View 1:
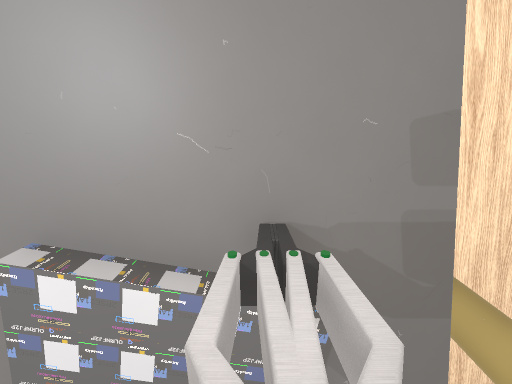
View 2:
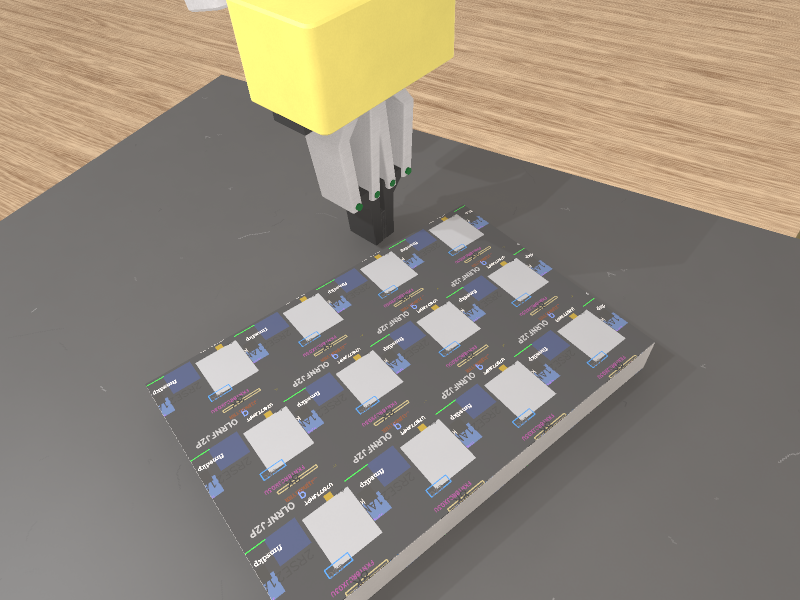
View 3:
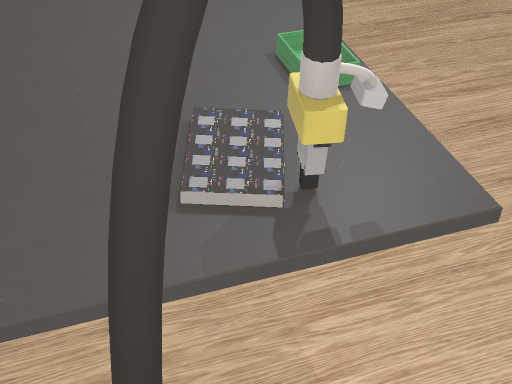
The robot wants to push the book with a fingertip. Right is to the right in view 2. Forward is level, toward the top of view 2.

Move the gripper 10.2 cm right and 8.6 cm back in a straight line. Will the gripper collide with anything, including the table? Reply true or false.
true
